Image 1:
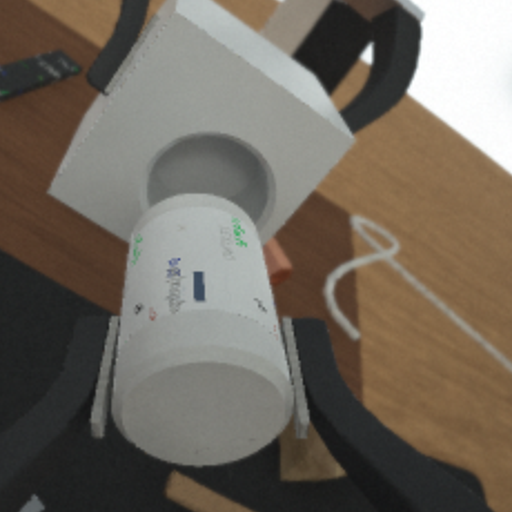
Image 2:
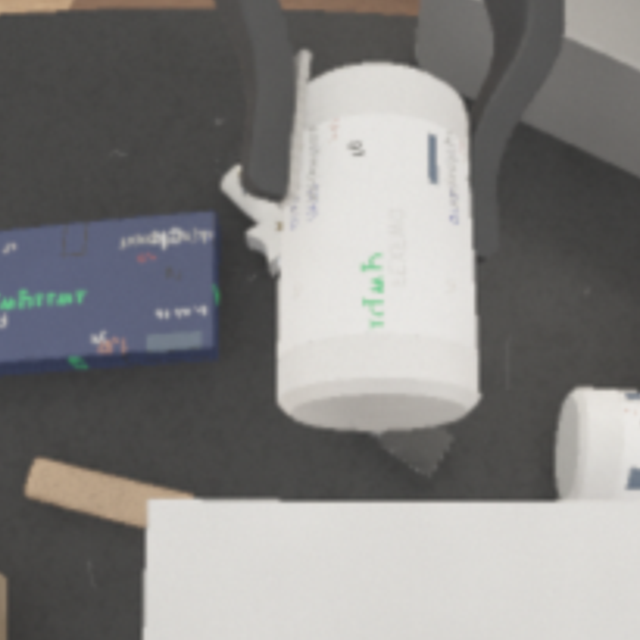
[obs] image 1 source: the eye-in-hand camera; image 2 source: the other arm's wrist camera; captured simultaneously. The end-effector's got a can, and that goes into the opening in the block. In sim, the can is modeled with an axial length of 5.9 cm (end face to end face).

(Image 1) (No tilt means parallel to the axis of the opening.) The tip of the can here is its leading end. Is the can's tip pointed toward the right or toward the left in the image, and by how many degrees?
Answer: Toward the left, 2°
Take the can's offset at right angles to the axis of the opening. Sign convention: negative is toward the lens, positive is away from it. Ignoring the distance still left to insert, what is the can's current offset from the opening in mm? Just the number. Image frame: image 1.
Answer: 4
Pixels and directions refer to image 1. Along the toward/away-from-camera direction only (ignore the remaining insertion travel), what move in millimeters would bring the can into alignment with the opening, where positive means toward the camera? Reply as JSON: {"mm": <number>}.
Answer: {"mm": 4}
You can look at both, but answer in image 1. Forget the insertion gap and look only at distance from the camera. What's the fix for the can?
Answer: Move it toward the camera.
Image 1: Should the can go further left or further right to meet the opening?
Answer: right
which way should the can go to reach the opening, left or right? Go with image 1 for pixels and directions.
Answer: right
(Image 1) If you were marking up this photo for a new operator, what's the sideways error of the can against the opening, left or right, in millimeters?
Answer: Left, 4 mm
